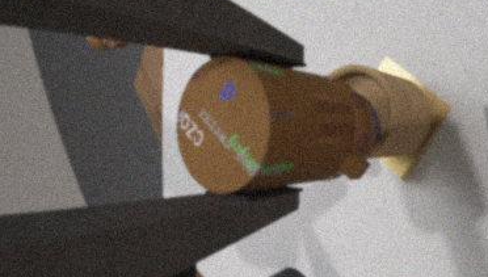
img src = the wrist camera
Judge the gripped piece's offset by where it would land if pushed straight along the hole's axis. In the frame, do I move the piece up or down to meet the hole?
up

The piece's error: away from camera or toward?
Away from the camera.
